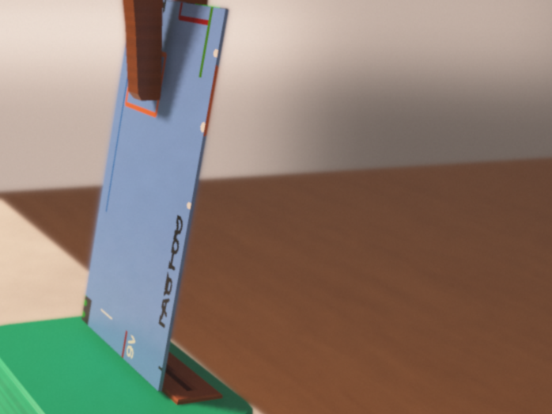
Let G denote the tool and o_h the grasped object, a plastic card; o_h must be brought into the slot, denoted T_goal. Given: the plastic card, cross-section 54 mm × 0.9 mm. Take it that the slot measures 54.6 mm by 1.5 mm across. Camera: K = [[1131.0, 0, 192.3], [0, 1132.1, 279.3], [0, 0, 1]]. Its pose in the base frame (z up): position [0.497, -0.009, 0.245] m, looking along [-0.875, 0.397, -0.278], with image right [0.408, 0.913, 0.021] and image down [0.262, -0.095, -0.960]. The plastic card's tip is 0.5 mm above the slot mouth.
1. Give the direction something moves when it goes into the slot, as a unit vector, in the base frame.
[0.00, 0.00, -1.00]
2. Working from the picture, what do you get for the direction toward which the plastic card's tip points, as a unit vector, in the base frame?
[-0.01, -0.16, -0.99]
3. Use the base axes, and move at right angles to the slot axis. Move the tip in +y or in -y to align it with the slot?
+y
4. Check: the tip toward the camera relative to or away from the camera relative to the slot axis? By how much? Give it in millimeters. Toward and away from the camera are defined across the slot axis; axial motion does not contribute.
2 mm toward
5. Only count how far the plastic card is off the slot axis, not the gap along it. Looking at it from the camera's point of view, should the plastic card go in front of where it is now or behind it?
behind
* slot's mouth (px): (147, 351)
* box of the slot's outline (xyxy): [108, 320, 192, 388]
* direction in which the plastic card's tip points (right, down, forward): [-0.17, 0.96, 0.22]
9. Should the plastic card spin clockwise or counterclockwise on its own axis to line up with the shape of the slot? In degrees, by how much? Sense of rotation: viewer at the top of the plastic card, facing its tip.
0°
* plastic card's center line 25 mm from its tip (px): (134, 255)
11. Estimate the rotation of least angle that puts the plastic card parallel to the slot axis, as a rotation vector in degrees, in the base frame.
[9, -1, 0]
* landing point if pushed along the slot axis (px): (118, 354)
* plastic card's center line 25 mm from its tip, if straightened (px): (118, 255)
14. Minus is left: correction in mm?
7 mm
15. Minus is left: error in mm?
-7 mm
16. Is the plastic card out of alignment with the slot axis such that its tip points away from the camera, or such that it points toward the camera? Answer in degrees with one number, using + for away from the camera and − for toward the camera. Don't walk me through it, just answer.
-3
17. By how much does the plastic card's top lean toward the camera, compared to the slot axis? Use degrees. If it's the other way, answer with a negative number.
-3
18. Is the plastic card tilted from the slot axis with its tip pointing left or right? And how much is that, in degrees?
9° left
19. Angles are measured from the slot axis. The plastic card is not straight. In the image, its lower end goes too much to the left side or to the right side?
left
